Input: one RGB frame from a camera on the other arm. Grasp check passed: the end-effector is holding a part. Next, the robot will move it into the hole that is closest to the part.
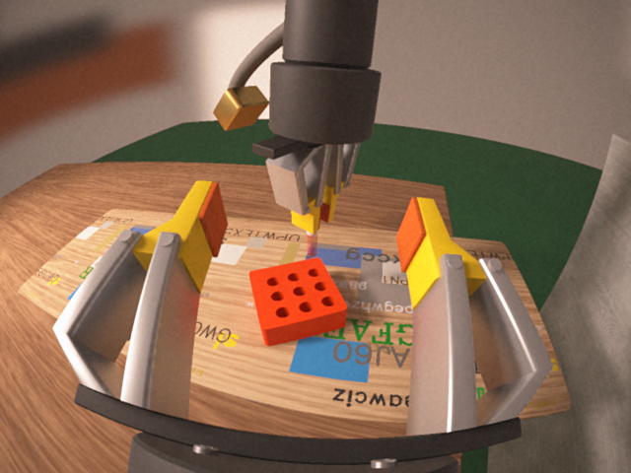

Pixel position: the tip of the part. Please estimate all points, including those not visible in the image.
(312, 253)
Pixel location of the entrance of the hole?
(314, 272)
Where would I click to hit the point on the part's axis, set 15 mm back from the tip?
(312, 240)
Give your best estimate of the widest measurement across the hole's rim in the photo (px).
13
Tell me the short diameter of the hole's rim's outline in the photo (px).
8
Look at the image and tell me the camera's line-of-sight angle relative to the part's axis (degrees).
53
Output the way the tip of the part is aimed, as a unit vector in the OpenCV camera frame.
[0.02, 0.84, 0.54]
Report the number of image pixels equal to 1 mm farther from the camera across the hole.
0.7
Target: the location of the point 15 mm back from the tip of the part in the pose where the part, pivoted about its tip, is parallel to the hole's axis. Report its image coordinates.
(312, 240)
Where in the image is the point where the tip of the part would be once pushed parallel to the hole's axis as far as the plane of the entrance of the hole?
(313, 273)
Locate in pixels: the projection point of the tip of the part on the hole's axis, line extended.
(313, 253)
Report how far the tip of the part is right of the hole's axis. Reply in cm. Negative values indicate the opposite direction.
-0.11
